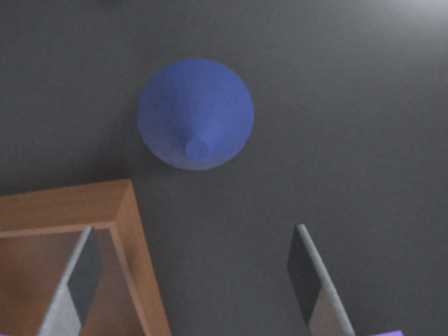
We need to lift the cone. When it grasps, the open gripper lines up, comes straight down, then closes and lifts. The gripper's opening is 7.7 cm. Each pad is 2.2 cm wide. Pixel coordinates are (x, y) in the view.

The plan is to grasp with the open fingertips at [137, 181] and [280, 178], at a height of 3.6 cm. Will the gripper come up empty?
Yes
